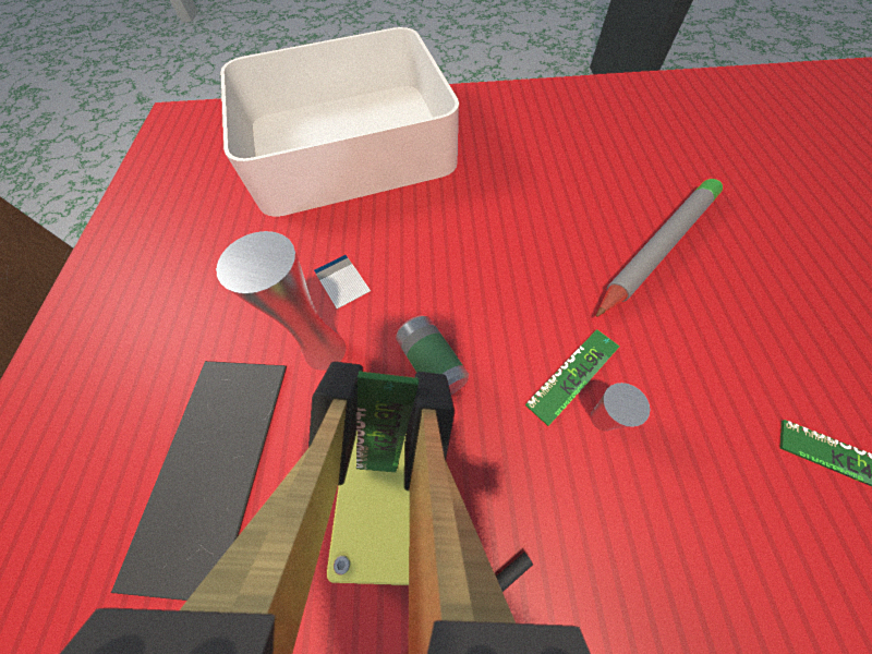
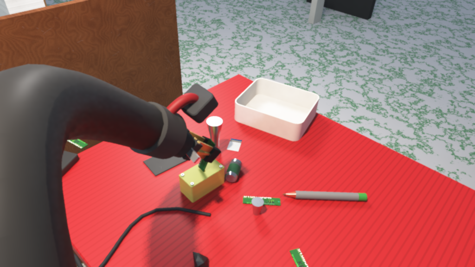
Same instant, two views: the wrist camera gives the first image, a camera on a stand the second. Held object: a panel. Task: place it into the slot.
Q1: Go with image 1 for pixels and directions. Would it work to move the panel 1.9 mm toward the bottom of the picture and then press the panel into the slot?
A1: Not yet. That move goes the wrong way. Swing the panel's tail end 11.8° left and 13.8° toward the bottom of the picture, pivoting on its tip. Shift the panel 1.9 mm toward the top of the picture. Then push it straight in.

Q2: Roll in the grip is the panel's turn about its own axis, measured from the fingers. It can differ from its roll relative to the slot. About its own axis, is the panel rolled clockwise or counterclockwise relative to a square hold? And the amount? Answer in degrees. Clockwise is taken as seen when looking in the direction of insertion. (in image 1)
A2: 0.0°
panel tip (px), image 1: [376, 468]
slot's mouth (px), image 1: [377, 464]
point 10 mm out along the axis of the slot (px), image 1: [373, 460]
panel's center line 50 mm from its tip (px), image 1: [384, 407]
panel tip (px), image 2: [200, 168]
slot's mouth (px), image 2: [201, 168]
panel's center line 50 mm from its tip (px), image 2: [209, 148]
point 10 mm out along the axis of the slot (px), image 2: [201, 164]
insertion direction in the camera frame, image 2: [-0.03, 0.78, 0.63]
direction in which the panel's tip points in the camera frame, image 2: [-0.35, 0.74, 0.58]
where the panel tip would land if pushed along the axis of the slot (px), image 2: [201, 169]
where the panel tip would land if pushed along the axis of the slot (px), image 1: [377, 469]

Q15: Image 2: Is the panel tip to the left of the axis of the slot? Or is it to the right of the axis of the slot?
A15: left

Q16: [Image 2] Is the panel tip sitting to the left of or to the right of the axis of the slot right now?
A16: left
